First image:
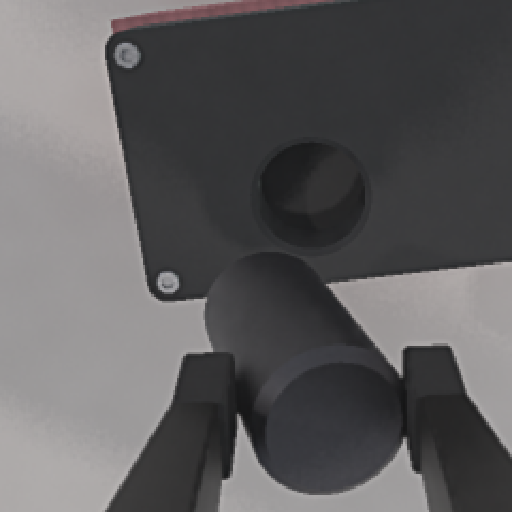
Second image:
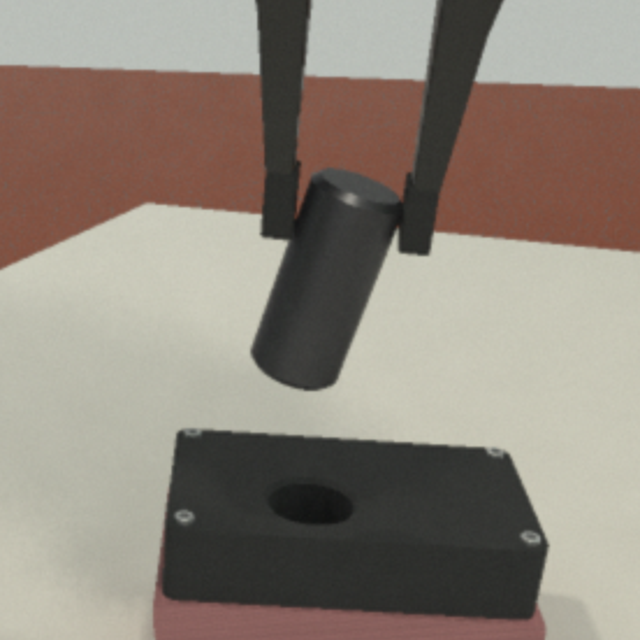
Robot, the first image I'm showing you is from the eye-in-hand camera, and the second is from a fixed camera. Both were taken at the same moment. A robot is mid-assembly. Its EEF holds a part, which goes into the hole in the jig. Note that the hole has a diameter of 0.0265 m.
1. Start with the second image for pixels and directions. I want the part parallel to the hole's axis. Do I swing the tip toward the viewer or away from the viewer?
toward
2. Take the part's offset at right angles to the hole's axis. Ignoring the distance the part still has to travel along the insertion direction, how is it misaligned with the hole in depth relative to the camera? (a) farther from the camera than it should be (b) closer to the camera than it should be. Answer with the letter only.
b
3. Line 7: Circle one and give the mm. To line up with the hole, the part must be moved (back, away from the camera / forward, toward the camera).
Back, away from the camera, 12.4 mm
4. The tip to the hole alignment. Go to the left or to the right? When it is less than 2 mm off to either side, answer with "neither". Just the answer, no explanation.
right
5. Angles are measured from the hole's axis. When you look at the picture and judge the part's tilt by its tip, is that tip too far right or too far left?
The tip is too far left.
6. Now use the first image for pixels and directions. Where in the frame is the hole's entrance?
(311, 197)
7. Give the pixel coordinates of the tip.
(265, 309)
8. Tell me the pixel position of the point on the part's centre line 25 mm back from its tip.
(292, 354)
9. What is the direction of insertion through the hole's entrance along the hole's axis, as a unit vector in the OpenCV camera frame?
[0.00, -0.33, 0.94]
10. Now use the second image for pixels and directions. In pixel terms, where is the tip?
(291, 370)
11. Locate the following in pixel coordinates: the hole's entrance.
(311, 500)
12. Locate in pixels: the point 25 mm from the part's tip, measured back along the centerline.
(321, 290)
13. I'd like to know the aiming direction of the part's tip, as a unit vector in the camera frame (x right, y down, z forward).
[-0.31, 0.83, 0.45]
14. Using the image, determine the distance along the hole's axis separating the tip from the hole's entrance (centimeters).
4.71 cm
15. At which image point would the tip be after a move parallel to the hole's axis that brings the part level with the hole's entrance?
(277, 517)
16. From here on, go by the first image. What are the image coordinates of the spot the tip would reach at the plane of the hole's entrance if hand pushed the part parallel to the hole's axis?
(274, 248)
